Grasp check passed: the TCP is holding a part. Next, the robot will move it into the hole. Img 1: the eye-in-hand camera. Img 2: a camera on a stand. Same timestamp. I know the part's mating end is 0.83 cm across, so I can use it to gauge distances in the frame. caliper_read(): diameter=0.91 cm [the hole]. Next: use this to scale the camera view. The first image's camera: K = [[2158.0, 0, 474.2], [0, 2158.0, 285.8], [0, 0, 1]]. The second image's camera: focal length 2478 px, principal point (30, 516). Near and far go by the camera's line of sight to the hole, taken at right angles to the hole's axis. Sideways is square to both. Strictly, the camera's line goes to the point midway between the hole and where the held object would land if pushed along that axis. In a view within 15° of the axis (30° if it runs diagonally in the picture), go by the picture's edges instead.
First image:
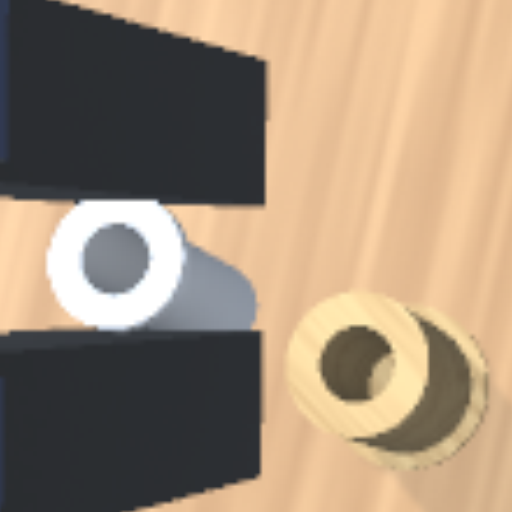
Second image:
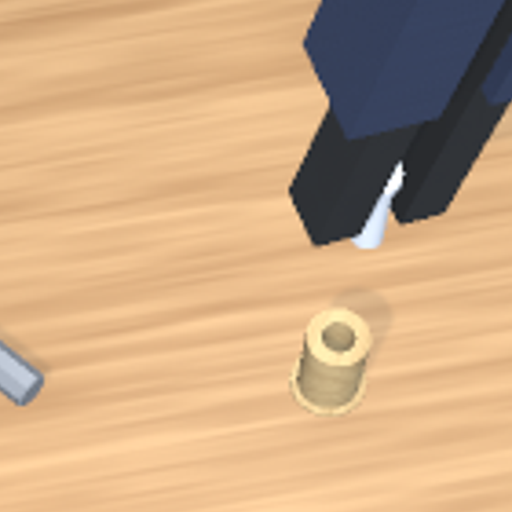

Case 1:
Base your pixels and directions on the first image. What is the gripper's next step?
Shift the part 0.7 mm up in the image. Then guide it straight in.
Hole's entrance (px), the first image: (356, 364)
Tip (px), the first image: (213, 307)
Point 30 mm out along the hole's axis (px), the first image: (285, 331)
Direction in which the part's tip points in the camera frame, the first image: [0.17, 0.15, 0.97]
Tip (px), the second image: (366, 234)
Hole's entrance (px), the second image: (338, 337)
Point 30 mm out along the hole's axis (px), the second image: (352, 282)
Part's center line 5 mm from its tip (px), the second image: (368, 224)
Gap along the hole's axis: 53.9 mm
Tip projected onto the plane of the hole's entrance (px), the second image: (341, 336)
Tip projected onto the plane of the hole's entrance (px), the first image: (356, 370)
